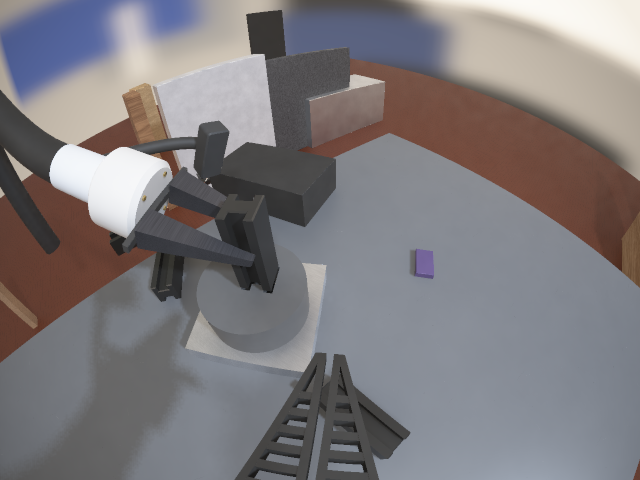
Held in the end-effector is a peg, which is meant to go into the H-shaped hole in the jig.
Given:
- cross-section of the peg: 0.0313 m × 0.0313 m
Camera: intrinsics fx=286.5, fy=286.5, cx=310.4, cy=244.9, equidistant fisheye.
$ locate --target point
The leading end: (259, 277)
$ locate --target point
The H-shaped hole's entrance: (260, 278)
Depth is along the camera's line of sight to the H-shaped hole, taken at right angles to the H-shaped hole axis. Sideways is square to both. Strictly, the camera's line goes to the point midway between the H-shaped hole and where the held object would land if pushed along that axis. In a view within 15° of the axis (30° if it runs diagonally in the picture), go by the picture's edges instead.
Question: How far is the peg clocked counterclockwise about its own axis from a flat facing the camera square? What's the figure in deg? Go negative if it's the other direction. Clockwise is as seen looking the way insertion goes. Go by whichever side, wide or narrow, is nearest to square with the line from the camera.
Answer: -29
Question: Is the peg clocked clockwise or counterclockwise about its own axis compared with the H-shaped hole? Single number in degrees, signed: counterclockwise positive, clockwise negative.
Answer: 0
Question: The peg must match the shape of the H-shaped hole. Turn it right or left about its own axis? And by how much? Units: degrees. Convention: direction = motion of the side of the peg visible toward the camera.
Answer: 0°
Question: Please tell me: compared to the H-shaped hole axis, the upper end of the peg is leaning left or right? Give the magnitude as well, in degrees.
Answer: 0°
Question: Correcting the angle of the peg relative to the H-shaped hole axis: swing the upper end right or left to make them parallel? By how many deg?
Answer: 0°
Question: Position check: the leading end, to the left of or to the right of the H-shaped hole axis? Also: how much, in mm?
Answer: left, 0.3 mm
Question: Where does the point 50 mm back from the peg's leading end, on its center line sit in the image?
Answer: (249, 242)
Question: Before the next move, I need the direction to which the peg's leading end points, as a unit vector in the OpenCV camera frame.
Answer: [0.05, 0.69, 0.73]
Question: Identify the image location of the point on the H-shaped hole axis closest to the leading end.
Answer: (260, 276)
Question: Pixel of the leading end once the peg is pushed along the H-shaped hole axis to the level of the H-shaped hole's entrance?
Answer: (260, 278)
